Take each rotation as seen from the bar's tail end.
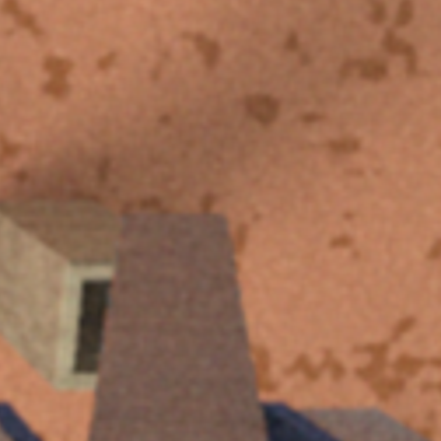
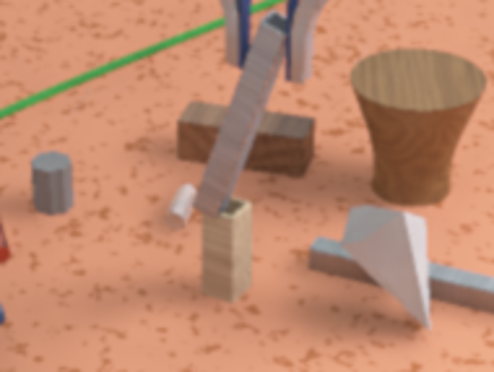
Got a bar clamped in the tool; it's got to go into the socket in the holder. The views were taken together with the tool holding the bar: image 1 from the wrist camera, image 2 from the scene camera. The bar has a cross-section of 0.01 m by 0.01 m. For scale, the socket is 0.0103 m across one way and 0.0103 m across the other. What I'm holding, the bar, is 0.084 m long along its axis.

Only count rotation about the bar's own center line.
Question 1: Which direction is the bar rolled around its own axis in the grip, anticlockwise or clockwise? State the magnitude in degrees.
3° anticlockwise
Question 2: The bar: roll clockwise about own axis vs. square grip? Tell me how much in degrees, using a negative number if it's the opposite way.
-3
